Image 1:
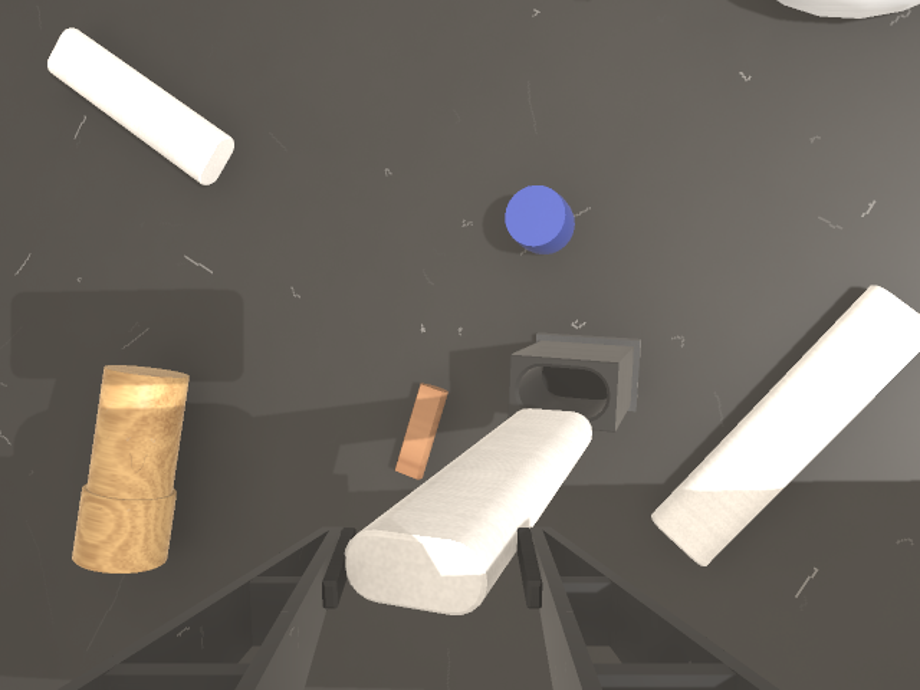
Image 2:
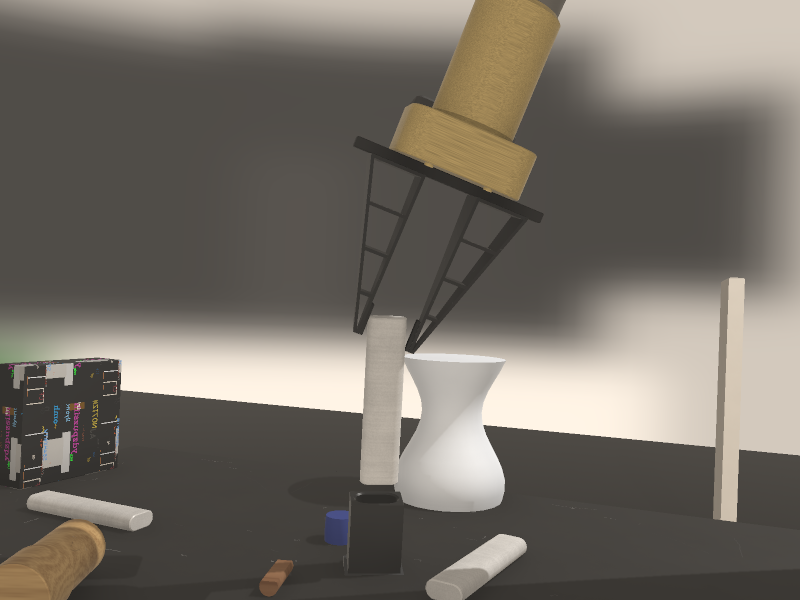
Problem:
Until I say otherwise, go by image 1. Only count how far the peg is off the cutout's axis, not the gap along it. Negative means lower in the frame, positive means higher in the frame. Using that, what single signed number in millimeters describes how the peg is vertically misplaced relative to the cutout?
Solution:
-8 mm
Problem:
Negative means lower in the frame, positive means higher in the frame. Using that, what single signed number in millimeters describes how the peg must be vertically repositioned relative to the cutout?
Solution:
+8 mm
